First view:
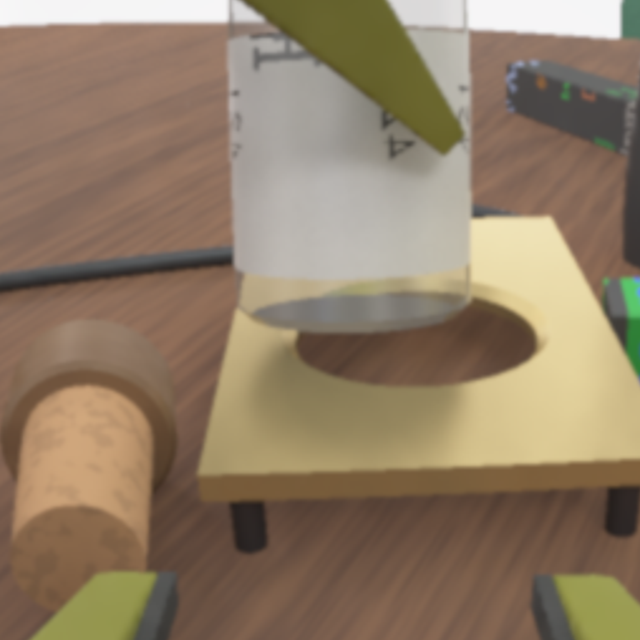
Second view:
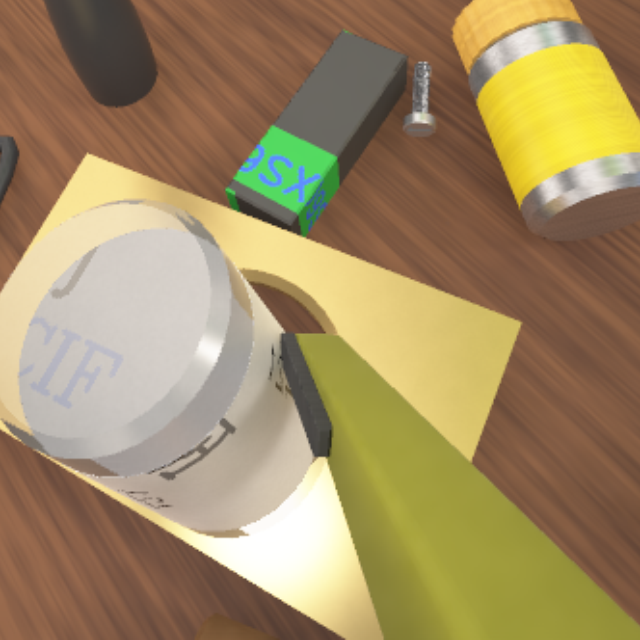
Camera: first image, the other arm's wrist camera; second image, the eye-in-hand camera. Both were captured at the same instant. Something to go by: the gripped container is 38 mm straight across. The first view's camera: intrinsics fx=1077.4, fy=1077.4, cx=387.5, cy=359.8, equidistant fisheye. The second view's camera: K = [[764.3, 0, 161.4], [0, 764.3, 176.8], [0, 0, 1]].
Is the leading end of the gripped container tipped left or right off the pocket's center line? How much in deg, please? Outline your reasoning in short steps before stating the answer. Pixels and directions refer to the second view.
Leading end at (233, 430)
50 mm back along its center line: (111, 326)
If it were straight, that would be at (175, 361)
The difference has a component of 66.8 px left
At about 7.08 px/mm, that's 66.8 / 7.08 = 9.4 mm
Its rear end leans asin(9.4 / 50) = 11° that way, so its leading end points right
Final answer: 11° right
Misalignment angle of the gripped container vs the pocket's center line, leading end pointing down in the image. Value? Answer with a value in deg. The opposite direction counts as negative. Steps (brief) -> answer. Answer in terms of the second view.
Leading end at (233, 430)
50 mm back along its center line: (111, 326)
If it were straight, that would be at (175, 361)
The difference has a component of 42.3 px up in the image
At about 7.16 px/mm, that's 42.3 / 7.16 = 5.9 mm
Its rear end leans asin(5.9 / 50) = 7° that way, so its leading end points down in the image
Final answer: +7
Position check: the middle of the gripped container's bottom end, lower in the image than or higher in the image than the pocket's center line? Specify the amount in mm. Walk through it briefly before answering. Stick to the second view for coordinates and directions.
Leading end at (233, 430), pocket at (232, 373)
Gap along the axis ≈ 5.7 mm
Pushed straight in, it lands at (237, 436)
Its miss has a component of 62.6 px down in the image
Scale that way ≈ 5.12 px/mm
Offset = 62.6 / 5.12 = 12.2 mm
Final answer: 12.2 mm lower
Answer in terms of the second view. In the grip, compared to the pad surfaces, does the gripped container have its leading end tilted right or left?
right
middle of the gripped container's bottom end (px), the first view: (354, 312)
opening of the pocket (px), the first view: (416, 326)
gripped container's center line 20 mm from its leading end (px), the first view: (351, 189)
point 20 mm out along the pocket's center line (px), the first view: (414, 214)
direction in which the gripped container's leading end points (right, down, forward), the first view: [0.02, 0.97, 0.22]
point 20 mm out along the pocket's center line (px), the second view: (215, 346)
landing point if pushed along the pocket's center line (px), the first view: (355, 343)
